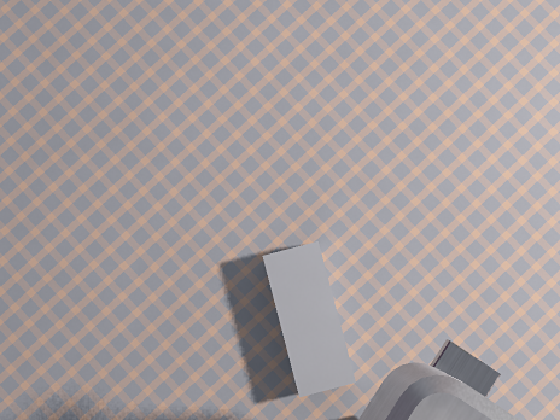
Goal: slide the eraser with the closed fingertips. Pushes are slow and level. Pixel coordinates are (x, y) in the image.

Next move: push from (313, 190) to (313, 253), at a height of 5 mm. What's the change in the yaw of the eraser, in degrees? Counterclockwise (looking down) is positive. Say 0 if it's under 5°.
0
